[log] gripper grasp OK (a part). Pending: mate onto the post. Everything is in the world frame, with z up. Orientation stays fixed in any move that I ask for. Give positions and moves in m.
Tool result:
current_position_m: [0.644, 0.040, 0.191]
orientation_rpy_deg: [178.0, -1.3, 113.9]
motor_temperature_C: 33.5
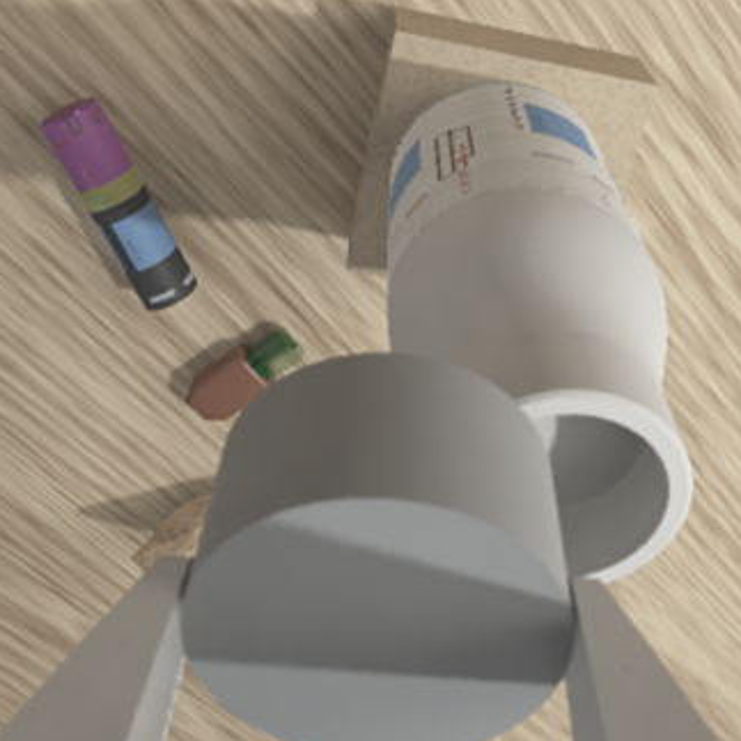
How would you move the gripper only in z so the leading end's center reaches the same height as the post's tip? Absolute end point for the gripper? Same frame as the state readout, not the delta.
[0.644, 0.040, 0.179]
